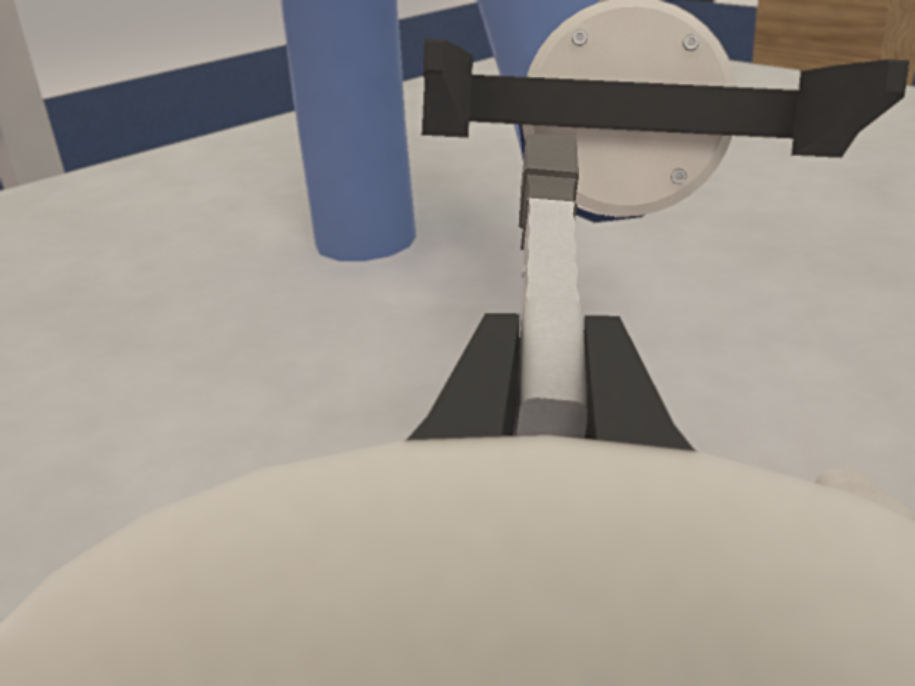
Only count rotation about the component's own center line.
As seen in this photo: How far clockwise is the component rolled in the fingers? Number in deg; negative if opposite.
5

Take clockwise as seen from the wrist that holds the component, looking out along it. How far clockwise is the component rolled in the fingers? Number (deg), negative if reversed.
5

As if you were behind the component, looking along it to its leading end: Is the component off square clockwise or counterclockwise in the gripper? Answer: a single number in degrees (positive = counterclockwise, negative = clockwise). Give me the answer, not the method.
-5
